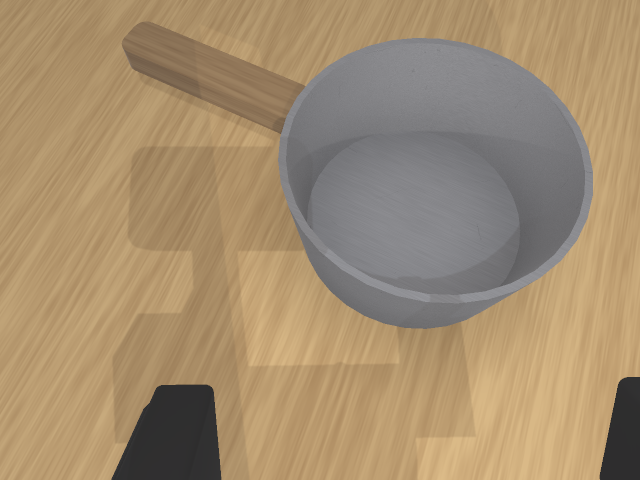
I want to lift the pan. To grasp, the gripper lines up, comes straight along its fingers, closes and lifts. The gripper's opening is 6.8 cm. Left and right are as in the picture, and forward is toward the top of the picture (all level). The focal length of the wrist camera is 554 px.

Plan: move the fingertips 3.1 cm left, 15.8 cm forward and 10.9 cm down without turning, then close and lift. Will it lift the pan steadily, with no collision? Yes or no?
No
